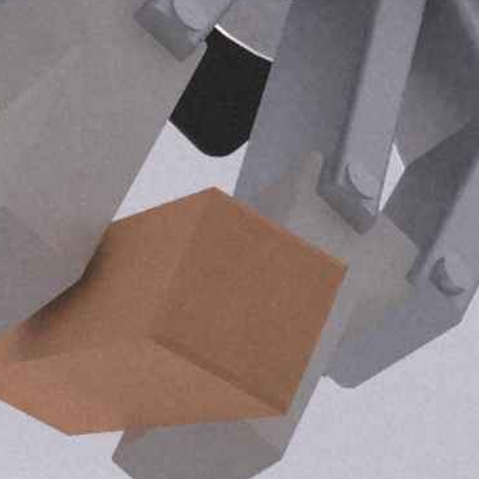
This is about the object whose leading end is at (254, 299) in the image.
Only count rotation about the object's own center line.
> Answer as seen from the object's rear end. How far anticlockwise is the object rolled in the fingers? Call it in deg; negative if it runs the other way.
-13

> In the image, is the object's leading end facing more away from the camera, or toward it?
toward

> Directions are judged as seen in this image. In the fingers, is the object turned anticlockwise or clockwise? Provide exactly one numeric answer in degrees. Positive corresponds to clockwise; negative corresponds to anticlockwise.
-13

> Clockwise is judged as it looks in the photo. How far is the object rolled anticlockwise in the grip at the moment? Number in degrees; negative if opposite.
13
